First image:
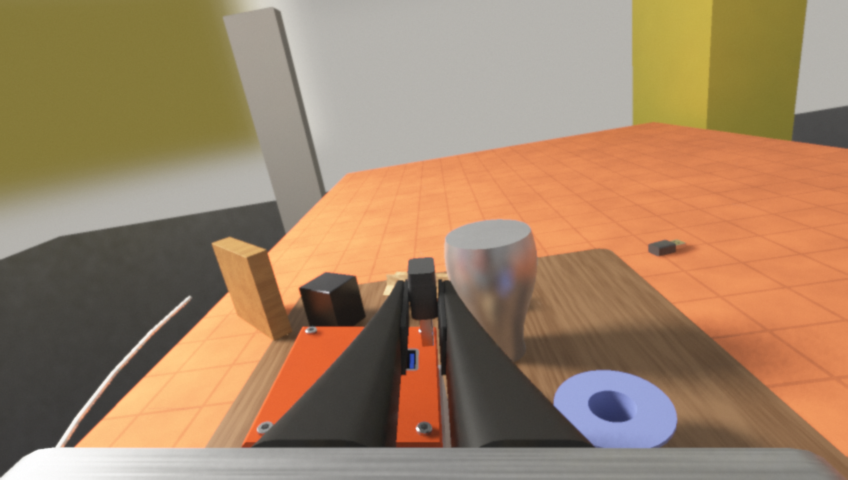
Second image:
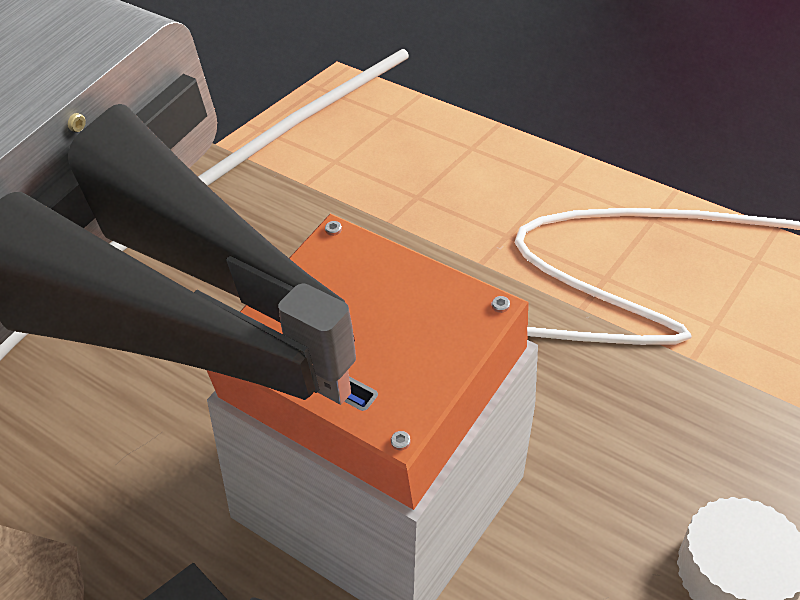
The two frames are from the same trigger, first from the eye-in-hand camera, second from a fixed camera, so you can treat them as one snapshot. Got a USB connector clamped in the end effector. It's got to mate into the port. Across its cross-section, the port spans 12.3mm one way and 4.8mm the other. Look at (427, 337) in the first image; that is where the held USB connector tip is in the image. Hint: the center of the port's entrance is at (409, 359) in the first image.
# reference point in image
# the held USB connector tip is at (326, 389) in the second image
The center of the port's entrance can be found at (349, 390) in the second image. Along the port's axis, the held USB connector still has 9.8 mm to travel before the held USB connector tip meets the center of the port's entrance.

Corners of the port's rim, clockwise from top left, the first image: (404, 350), (416, 350), (415, 368), (402, 368)
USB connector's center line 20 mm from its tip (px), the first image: (423, 290)
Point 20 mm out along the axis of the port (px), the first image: (409, 313)
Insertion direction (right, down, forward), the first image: [0.00, 0.94, 0.33]
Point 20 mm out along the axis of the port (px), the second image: (339, 345)
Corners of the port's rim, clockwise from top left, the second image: (335, 373), (374, 394), (363, 407), (325, 387)
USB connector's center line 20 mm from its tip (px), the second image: (318, 336)
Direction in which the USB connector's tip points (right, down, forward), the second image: [0.04, 0.67, 0.74]
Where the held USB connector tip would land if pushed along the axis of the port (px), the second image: (332, 410)
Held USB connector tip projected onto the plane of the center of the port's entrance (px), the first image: (427, 359)
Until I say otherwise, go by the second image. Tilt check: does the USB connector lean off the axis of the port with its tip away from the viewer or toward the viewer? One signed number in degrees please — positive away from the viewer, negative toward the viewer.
-4
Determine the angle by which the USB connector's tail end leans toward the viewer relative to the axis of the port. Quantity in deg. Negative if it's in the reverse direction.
-4
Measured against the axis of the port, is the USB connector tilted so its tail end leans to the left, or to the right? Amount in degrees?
3° right
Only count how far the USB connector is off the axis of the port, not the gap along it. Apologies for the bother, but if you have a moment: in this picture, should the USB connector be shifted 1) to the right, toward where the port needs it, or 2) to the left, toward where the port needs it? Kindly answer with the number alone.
1
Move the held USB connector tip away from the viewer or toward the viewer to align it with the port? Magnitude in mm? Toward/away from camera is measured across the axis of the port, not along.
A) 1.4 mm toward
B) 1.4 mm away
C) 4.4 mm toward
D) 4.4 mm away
D
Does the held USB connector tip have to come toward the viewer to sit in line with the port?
No
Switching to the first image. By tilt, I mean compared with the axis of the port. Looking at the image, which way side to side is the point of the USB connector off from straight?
Right
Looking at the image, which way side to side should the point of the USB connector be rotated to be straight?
Left
